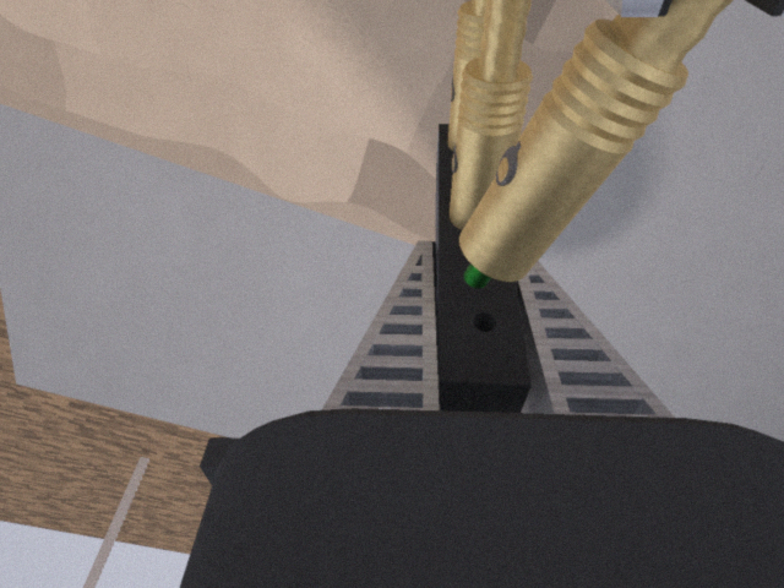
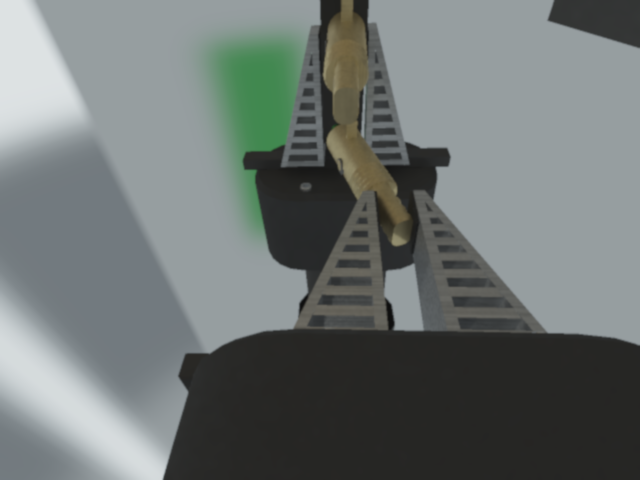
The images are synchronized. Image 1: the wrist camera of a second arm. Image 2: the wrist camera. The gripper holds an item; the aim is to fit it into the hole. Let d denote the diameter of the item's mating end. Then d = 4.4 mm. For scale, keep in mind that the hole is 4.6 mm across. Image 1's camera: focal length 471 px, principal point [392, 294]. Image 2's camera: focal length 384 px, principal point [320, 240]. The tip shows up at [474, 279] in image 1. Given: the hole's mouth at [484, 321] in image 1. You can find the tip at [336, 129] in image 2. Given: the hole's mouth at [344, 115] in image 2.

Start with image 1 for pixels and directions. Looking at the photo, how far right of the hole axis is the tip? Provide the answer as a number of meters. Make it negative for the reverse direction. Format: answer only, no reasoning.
-0.003
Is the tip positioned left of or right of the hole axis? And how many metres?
Left, 0.003 m
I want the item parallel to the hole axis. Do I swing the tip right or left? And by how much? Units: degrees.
Right, 20 deg
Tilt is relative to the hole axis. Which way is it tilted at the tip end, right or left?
left
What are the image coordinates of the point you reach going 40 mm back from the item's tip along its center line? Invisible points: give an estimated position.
[631, 61]
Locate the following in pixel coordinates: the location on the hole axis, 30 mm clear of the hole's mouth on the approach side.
[510, 195]
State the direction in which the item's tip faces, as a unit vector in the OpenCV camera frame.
[-0.33, 0.61, 0.72]
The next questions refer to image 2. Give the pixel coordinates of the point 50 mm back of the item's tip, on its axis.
[390, 213]
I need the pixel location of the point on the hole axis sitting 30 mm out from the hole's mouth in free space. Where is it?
[344, 159]
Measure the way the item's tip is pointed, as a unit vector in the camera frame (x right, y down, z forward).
[-0.30, -0.70, 0.65]
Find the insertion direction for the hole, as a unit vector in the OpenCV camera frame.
[0.05, -0.74, 0.67]
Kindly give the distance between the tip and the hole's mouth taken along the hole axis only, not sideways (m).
0.011 m
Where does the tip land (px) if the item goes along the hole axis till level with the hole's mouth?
[337, 113]
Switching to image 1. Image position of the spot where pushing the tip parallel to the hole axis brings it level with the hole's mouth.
[468, 318]
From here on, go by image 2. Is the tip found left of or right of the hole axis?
Left
